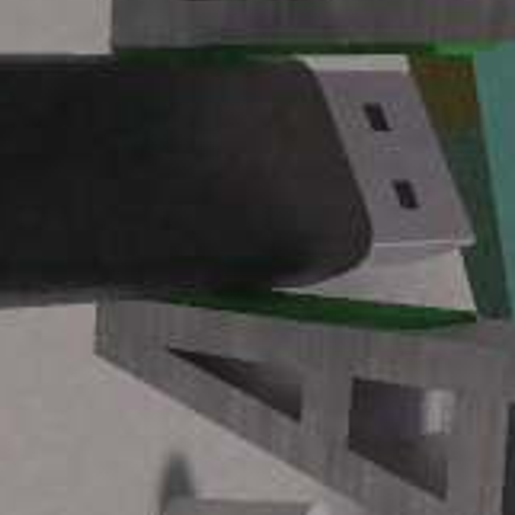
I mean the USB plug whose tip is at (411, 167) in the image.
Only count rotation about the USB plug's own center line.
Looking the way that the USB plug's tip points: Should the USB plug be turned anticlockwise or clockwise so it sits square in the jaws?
clockwise
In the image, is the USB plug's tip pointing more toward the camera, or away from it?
away
